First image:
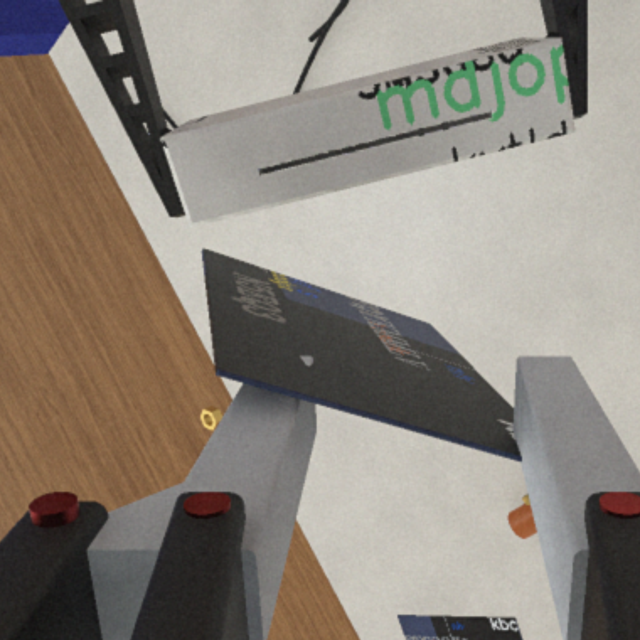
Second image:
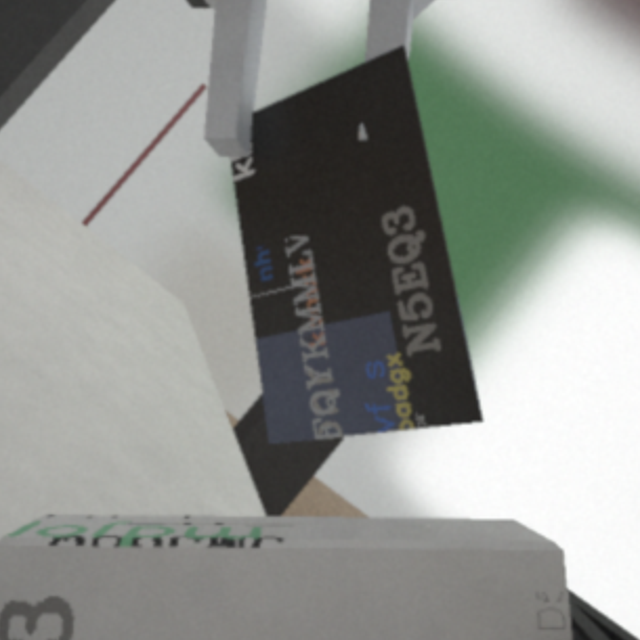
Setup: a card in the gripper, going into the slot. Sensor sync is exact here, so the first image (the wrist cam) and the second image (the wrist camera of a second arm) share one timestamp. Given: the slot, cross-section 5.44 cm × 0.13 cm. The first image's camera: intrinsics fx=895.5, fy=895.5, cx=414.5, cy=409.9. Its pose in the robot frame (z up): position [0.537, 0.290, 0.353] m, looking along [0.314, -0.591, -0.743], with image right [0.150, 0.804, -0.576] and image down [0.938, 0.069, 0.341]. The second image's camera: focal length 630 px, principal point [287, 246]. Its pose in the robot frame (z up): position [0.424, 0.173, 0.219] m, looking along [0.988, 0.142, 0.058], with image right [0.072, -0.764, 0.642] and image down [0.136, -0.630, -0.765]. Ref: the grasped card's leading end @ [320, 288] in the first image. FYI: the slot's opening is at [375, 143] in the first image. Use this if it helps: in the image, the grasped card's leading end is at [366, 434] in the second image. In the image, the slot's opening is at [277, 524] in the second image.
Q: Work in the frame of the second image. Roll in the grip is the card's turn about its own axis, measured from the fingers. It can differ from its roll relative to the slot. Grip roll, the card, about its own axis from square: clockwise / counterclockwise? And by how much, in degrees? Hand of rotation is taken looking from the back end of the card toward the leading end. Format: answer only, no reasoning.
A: clockwise, 22°
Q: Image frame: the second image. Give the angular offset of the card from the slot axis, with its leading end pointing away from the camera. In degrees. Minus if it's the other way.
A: 1
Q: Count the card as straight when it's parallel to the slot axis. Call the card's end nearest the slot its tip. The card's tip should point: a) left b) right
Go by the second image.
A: a
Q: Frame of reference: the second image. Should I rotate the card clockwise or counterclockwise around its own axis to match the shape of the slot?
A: counterclockwise
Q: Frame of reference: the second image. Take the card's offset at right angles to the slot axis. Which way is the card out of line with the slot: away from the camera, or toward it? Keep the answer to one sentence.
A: It is out of line away from the camera.
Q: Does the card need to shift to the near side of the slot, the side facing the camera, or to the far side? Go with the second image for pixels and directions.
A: near
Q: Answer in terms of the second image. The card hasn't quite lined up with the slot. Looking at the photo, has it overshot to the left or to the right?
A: It has overshot to the right.
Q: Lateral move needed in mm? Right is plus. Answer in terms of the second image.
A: -17.9 mm
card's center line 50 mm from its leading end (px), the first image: [361, 352]
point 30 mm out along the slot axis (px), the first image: [382, 160]
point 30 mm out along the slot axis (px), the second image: [279, 356]
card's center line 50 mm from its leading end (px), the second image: [330, 222]
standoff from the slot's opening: 14.1 mm
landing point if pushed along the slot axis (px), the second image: [367, 500]
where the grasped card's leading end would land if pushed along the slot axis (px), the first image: [321, 273]
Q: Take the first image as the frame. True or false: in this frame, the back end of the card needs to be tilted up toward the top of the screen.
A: False
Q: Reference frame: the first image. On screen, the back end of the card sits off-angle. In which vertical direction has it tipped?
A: Up
